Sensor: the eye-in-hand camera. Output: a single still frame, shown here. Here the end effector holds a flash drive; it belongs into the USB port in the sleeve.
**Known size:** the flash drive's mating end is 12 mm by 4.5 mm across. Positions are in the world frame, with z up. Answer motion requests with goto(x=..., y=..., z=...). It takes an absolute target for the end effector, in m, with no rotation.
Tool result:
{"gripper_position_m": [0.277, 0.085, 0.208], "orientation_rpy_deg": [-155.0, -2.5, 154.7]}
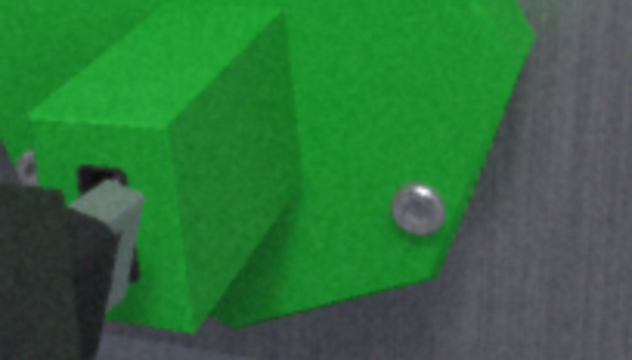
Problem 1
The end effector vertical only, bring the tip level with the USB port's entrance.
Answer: goto(x=0.277, y=0.085, z=0.199)

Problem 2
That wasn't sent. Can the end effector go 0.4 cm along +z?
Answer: goto(x=0.277, y=0.085, z=0.212)
